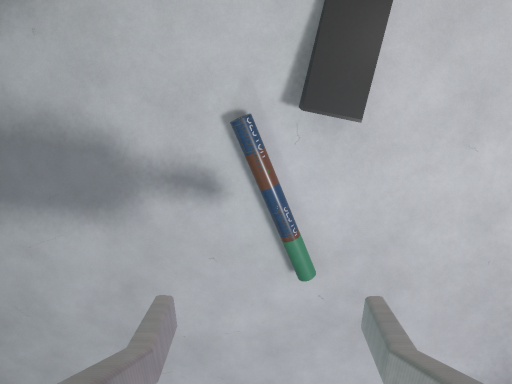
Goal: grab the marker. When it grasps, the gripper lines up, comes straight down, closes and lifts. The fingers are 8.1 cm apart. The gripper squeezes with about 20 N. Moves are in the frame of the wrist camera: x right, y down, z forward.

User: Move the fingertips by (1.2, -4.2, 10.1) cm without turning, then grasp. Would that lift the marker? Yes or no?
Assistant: Yes

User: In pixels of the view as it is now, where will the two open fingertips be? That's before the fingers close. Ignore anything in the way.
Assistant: (225, 204) and (330, 204)

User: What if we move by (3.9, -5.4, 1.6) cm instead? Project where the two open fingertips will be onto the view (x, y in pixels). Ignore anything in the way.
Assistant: (265, 188) and (432, 187)

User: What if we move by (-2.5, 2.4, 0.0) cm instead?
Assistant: (119, 367) and (305, 369)

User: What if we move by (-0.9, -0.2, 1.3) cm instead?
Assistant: (163, 298) and (333, 299)

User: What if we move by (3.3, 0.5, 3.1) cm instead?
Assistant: (251, 298) and (403, 298)

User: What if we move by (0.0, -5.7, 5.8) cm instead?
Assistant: (200, 184) and (329, 183)

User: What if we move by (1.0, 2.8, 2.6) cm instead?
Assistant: (208, 345) and (364, 346)

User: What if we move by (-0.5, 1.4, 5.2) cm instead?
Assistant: (190, 300) and (323, 301)

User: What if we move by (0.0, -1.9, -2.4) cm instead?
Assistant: (156, 285) and (386, 285)
